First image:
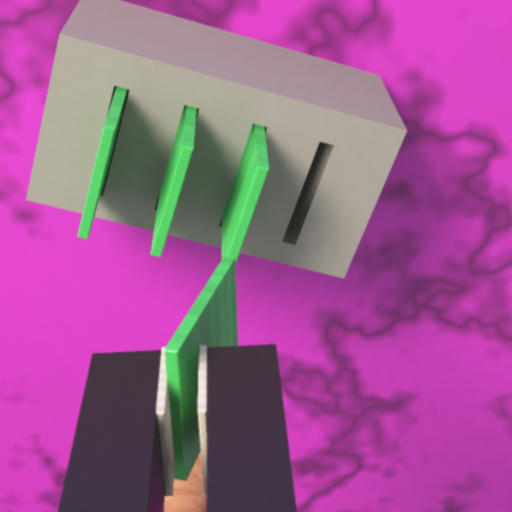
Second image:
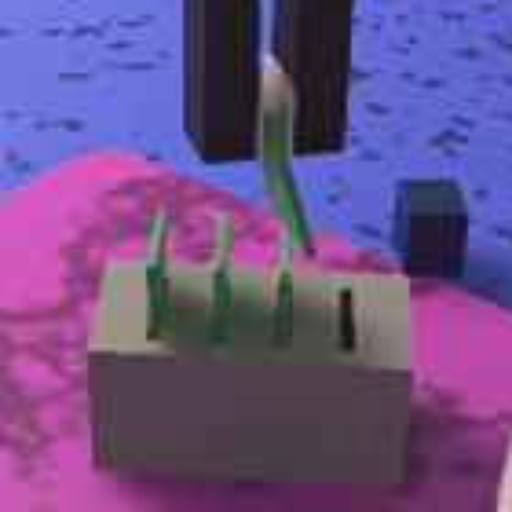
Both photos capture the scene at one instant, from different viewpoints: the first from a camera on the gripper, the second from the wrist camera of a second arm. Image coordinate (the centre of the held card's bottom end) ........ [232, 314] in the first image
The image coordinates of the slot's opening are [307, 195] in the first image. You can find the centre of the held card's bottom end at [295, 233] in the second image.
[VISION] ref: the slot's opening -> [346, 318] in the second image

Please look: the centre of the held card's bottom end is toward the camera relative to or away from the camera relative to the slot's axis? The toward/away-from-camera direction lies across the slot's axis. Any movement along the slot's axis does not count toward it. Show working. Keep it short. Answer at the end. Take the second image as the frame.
The second image: leading end at [295, 233], slot at [346, 318]
The first image: leading end at [232, 314], slot at [307, 195]
Let g be the gap along the axis, d the offset away from the second image's camera, and s the offset to the right in the second image
s ≈ -12.6 mm
In the second image it looks 16.7 mm out along the axis: 0.82 g + 0.57 d + 0.01 s = 16.7
In the first image it looks 19.1 mm out along the axis: 0.47 g - 0.76 d + 0.45 s = 19.1
Solving: g = 30.2 mm, d = -13.9 mm
Answer: Toward
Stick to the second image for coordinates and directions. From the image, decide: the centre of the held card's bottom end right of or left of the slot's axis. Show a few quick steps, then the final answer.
Leading end at [295, 233], slot at [346, 318]
Gap along the axis ≈ 30.2 mm
Pushed straight in, it lands at [288, 350]
Its miss has a component of 56.2 px left
Scale that way ≈ 4.46 px/mm
Offset = 56.2 / 4.46 = 12.6 mm
Answer: Left
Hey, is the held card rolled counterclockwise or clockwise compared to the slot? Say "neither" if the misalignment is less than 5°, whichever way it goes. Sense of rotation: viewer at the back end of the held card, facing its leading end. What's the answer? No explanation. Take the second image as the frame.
Counterclockwise
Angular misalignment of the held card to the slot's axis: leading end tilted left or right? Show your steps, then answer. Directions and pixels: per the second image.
Leading end at [295, 233]
20 mm back along its center line: [270, 151]
If it were straight, that would be at [299, 149]
The difference has a component of 29.0 px left
At about 4.99 px/mm, that's 29.0 / 4.99 = 5.8 mm
Its back end leans asin(5.8 / 20) = 17° that way, so its leading end points right
Answer: Right
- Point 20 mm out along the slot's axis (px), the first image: [316, 242]
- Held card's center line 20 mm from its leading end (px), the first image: [199, 374]
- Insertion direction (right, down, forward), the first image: [-0.02, -0.47, 0.88]
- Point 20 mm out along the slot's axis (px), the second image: [353, 244]
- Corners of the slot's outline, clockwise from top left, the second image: [340, 287], [353, 288], [354, 351], [340, 350]
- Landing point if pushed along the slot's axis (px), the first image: [230, 233]
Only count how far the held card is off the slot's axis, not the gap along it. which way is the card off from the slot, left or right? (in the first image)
left
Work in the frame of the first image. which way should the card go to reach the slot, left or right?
right
